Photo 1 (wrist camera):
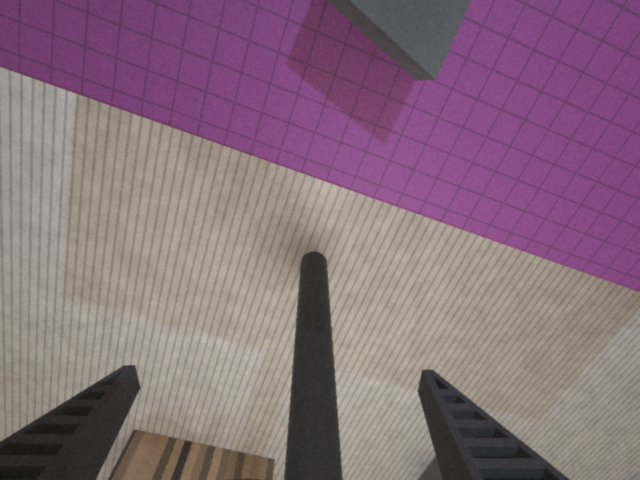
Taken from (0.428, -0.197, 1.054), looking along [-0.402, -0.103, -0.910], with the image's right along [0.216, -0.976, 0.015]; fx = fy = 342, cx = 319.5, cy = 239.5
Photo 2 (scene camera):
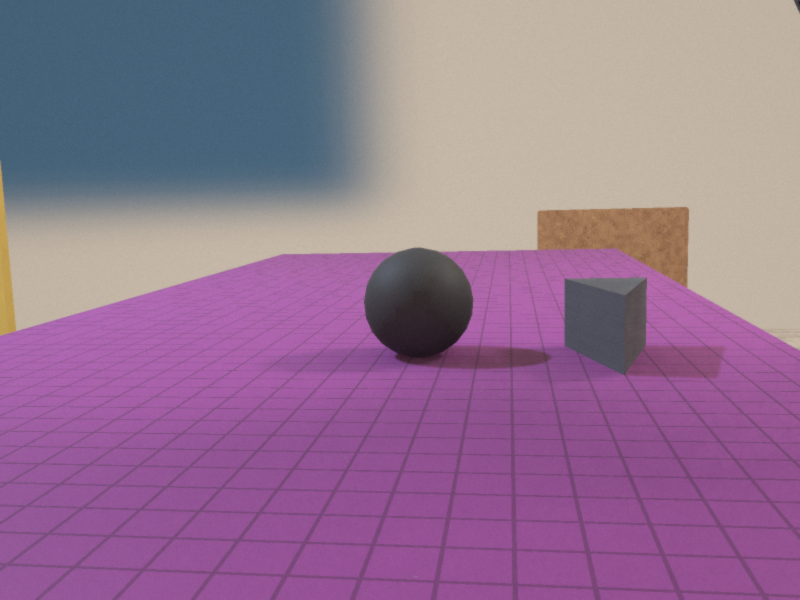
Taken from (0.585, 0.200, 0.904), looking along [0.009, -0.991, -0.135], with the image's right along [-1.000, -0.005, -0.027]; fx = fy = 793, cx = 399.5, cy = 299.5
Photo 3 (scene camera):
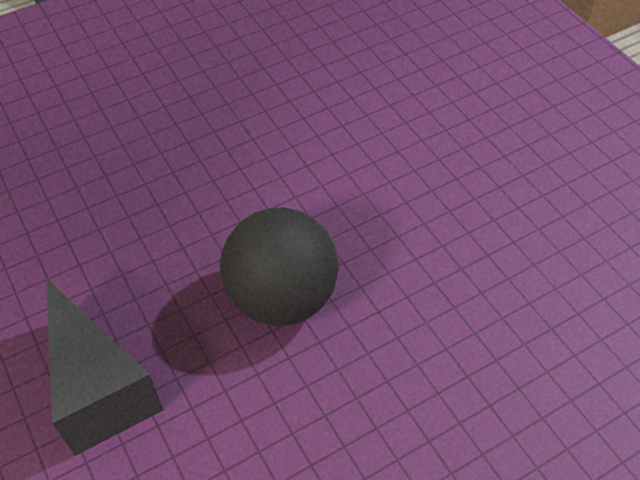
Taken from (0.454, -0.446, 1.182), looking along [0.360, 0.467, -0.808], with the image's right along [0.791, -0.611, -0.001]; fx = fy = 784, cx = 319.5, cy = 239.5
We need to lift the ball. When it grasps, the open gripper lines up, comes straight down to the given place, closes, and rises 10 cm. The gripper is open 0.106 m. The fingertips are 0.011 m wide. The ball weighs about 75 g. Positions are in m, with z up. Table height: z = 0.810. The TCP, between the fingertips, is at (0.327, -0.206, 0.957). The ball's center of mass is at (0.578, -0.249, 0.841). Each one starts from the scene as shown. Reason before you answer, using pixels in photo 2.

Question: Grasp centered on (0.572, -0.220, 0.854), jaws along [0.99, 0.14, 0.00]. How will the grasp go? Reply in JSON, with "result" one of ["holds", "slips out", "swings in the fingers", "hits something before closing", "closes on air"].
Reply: Open fingertips: (331, 289) and (527, 281)
Their height above the table: 0.044 m
Way in: clear.
The fingers overlap it by 0.006 m from their tips.
They meet a corner or a slope.
That's too steep for friction to hold.
Answer: {"result": "slips out"}

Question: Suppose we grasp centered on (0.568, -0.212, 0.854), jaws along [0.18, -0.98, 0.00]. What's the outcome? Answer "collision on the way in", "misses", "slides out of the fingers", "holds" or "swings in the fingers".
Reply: Open fingertips: (417, 276) and (464, 298)
Their height above the table: 0.044 m
Way in: a finger hits the ball at (411, 253).
Answer: collision on the way in

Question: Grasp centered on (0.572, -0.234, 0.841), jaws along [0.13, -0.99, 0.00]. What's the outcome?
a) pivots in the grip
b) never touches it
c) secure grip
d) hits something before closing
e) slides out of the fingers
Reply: Open fingertips: (416, 294) and (448, 321)
Their height above the table: 0.031 m
Way in: clear.
The fingers overlap it by 0.032 m from their tips.
Width at the pads: 0.061 m
Once gripped, the pads press on it head-on.
Weight: about 75 g
Center of mass: (418, 302), 0.004 m horizontally from the middle of where it's gripped
The pads can hold that.
Answer: c
